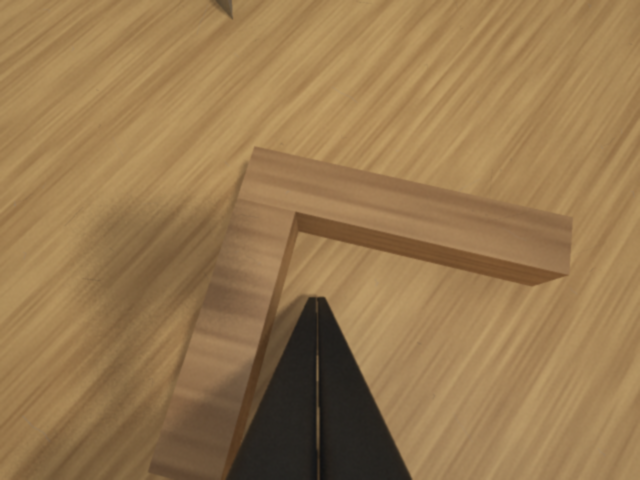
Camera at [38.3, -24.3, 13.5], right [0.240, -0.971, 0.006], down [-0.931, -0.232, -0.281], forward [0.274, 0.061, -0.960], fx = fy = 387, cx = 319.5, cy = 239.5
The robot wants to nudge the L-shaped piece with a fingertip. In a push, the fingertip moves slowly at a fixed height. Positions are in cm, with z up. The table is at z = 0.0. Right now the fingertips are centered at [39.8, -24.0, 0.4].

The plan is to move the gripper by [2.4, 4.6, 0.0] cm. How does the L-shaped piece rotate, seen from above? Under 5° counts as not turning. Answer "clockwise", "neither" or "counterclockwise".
clockwise
